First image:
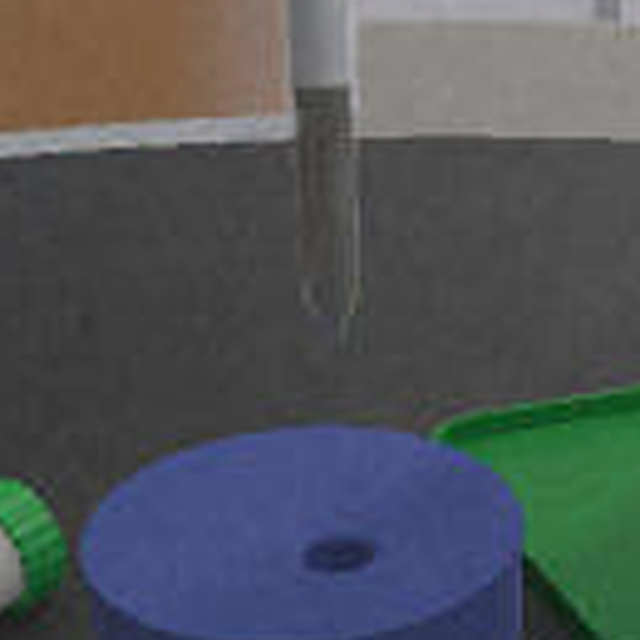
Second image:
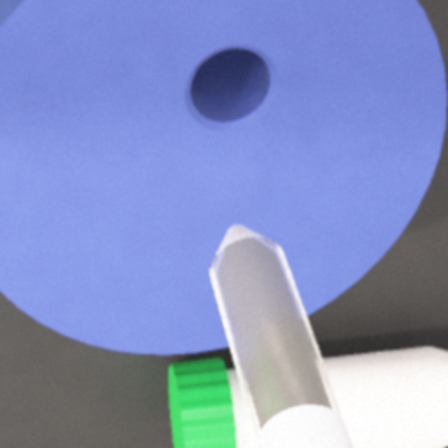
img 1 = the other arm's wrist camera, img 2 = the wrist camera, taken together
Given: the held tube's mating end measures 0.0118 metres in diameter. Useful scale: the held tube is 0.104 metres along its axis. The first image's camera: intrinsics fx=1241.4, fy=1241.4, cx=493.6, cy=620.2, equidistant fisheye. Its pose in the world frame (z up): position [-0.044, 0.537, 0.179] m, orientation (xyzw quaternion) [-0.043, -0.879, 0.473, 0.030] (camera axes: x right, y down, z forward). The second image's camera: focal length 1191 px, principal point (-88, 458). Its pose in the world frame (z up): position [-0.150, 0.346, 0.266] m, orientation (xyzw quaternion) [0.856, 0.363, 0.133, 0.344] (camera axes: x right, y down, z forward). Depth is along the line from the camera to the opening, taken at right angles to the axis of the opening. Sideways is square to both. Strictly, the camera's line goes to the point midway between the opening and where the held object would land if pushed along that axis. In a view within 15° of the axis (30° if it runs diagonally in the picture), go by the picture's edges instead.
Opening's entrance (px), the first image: (336, 551)
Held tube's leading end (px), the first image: (332, 340)
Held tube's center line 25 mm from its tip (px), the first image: (327, 218)
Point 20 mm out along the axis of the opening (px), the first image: (331, 465)
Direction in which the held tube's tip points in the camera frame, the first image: [-0.01, 0.83, 0.55]
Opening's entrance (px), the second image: (231, 89)
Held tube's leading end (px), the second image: (236, 232)
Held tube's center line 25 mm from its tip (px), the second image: (264, 321)
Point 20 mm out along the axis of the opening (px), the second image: (250, 140)
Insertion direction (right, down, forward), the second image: [0.02, -0.68, 0.73]
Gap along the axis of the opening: 44.0 mm
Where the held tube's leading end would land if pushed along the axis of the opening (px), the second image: (196, 108)
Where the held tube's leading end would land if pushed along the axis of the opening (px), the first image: (342, 534)
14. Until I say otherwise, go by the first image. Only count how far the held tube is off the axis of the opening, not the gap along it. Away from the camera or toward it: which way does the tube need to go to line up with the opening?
toward
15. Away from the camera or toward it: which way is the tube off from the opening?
away
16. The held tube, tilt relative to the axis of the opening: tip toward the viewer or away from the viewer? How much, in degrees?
0 deg
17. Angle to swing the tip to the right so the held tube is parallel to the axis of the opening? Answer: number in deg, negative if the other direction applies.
0
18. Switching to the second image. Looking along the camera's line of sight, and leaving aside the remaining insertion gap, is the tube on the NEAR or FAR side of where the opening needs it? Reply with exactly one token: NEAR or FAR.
FAR
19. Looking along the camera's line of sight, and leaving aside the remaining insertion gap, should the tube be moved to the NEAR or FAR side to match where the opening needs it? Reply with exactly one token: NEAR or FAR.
NEAR
